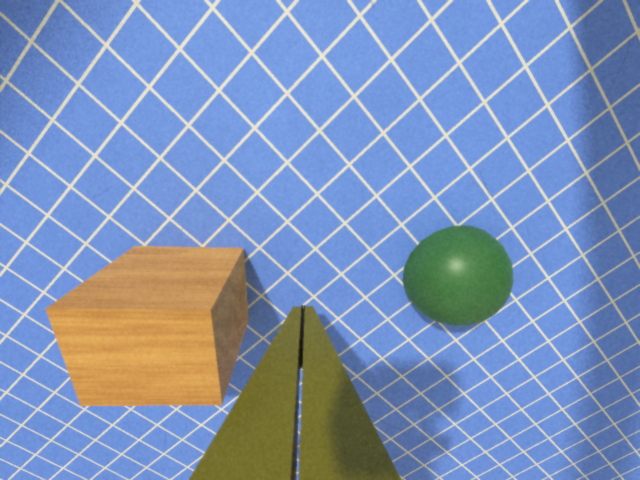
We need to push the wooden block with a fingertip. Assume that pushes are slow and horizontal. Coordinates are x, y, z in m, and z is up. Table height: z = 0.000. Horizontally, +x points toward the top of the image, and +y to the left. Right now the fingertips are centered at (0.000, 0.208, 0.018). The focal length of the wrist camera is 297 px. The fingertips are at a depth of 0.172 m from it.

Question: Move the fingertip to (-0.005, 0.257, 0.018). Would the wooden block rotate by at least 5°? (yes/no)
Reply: yes

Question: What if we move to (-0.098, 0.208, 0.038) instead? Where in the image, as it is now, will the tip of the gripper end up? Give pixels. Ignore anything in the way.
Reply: (305, 461)

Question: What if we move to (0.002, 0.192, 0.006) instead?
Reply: (331, 298)
